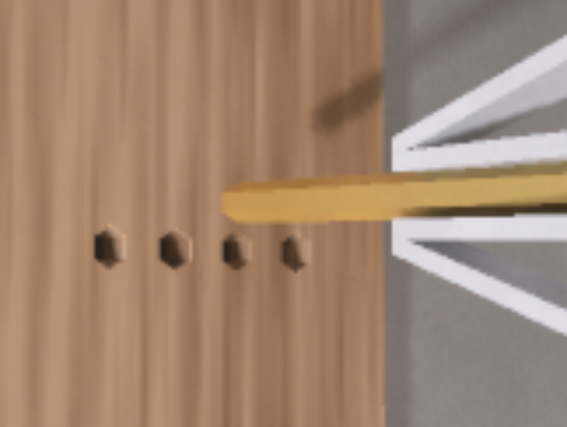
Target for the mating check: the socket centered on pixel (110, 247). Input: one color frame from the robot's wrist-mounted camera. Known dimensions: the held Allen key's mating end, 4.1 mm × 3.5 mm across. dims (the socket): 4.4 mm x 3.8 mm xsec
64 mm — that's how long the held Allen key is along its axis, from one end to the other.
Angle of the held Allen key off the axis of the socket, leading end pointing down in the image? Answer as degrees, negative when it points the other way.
-1
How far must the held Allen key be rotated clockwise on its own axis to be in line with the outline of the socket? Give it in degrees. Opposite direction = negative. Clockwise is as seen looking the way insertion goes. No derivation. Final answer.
1
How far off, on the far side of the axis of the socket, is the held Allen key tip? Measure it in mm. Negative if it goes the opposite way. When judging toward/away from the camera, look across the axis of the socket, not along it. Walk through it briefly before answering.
Leading end at (236, 202), socket at (110, 247)
Gap along the axis ≈ 12.1 mm
Pushed straight in, it lands at (170, 208)
Its miss has a component of 62.7 px away from the camera
Scale that way ≈ 7.67 px/mm
Offset = 62.7 / 7.67 = 8.2 mm
=> 8.2
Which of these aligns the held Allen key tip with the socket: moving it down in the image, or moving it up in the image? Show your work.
Leading end at (236, 202), socket at (110, 247)
Gap along the axis ≈ 12.1 mm
Pushed straight in, it lands at (170, 208)
Its miss has a component of 35.2 px up in the image
Scale that way ≈ 9.18 px/mm
Offset = 35.2 / 9.18 = 3.8 mm
=> Down
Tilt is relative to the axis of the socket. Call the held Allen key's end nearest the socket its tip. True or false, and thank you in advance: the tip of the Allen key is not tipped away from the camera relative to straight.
False
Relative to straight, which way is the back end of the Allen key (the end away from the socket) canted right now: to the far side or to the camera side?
Camera side
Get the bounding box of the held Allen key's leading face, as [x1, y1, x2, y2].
[221, 184, 252, 221]
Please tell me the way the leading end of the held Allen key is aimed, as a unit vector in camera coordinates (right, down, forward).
[-0.34, -0.01, 0.94]
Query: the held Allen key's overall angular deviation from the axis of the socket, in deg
10
